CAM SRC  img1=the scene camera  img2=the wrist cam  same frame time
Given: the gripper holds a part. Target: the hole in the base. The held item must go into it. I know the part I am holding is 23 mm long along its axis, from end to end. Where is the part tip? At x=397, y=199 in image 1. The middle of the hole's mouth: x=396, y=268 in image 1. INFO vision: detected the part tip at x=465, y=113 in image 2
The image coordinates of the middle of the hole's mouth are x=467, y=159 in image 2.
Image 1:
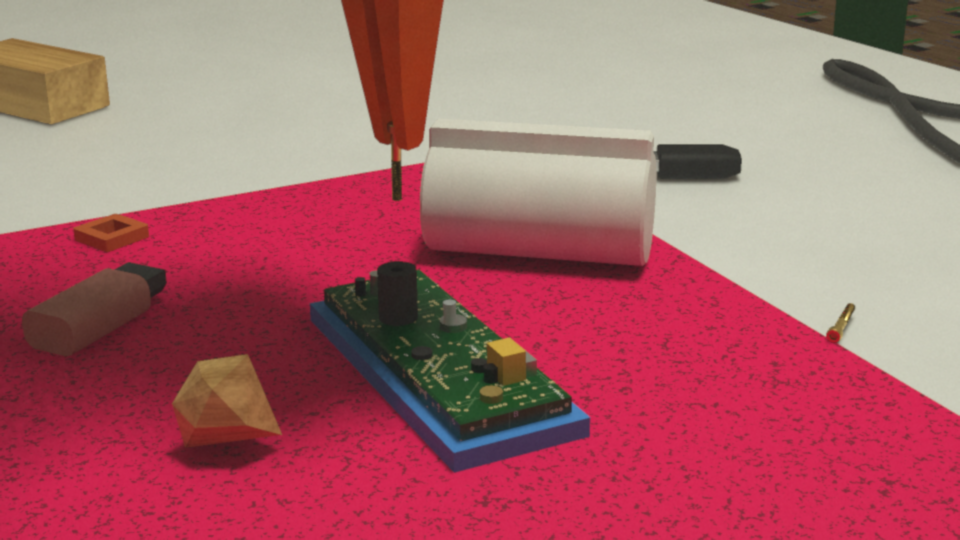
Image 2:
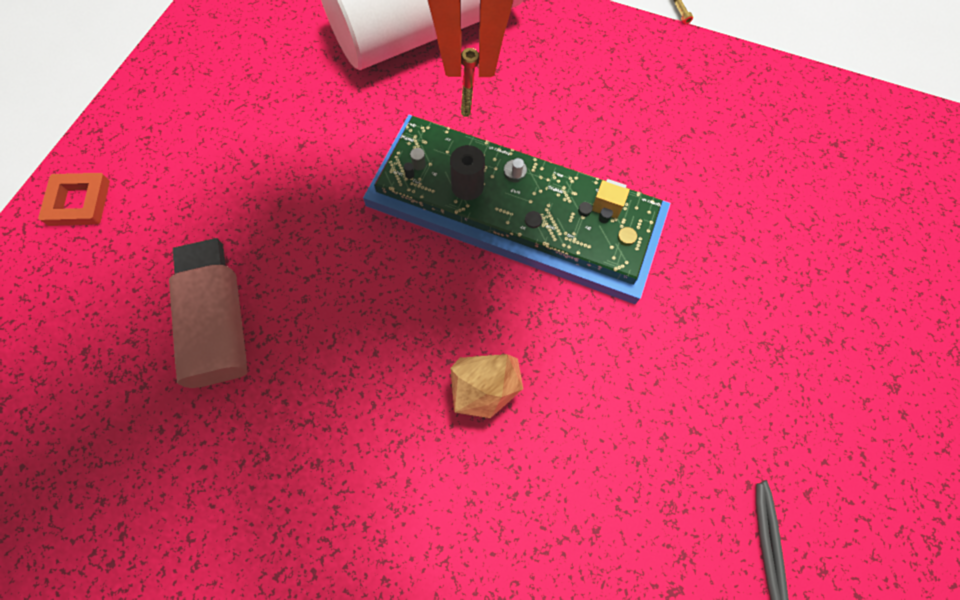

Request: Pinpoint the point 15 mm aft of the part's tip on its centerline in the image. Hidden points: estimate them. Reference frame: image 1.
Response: x=396, y=149
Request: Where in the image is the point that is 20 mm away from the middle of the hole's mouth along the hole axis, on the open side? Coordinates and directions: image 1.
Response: x=394, y=202
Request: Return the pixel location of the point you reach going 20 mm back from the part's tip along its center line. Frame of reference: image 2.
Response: x=469, y=63
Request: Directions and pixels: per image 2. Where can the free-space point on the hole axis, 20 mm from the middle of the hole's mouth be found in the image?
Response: x=467, y=118
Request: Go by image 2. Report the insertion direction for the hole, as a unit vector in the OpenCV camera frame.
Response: [-0.01, 0.37, 0.93]
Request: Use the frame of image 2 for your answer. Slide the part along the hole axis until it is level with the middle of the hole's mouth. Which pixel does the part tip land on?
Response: x=466, y=155
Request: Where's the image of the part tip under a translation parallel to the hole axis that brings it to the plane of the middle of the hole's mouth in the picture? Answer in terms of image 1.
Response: x=399, y=266
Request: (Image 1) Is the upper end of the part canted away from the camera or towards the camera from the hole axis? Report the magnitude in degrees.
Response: towards, 4 degrees
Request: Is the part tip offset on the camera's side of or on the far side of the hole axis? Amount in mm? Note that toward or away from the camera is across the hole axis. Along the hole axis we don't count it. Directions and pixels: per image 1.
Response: far side, 1.4 mm
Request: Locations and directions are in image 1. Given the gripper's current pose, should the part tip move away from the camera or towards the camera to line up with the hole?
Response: towards
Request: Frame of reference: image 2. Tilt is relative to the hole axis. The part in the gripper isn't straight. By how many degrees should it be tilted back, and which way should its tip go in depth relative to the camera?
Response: 2°, tip toward the camera
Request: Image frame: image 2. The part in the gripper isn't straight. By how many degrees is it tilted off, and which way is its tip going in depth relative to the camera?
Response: 2°, tip away from the camera
